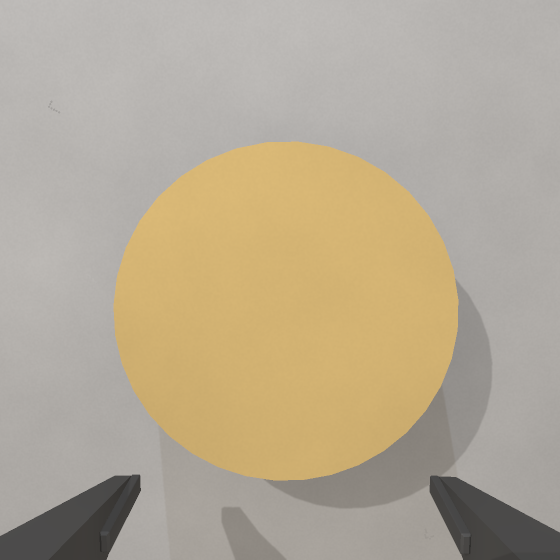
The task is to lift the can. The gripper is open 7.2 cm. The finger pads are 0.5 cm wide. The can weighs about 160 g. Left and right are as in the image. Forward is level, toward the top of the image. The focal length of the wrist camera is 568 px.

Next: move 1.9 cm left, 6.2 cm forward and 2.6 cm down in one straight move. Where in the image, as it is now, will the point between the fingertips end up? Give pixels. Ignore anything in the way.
[217, 229]

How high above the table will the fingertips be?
1.2 cm

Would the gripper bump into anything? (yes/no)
yes
